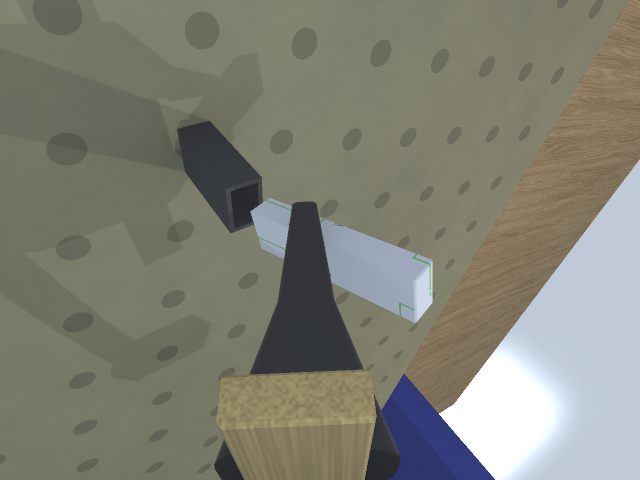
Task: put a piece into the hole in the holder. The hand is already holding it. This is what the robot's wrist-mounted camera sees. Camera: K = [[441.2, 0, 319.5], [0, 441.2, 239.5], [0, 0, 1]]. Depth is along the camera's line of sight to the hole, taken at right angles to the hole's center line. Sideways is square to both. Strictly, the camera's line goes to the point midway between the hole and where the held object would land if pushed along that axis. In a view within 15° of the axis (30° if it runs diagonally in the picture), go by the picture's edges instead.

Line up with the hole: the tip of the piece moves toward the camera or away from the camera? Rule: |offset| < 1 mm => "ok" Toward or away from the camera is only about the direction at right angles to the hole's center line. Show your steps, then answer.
Tip at (264, 223), hole at (245, 206)
Gap along the axis ≈ 14.6 mm
Pushed straight in, it lands at (245, 200)
Its miss has a component of 4.5 px toward the camera
Scale that way ≈ 1.91 px/mm
Offset = 4.5 / 1.91 = 2.4 mm
Answer: Away
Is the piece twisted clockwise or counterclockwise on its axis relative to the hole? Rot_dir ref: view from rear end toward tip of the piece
Counterclockwise
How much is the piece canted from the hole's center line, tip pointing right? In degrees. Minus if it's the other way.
-19
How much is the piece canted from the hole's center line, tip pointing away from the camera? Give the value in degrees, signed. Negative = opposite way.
5
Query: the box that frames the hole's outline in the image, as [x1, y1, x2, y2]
[230, 182, 259, 228]
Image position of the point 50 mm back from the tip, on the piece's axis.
(381, 274)
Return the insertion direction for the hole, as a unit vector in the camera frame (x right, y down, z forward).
[-0.56, -0.60, 0.57]
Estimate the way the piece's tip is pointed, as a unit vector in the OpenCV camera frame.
[-0.75, -0.32, 0.58]
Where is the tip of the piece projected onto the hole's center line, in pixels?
(264, 228)
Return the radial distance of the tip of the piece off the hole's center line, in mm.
2.7 mm
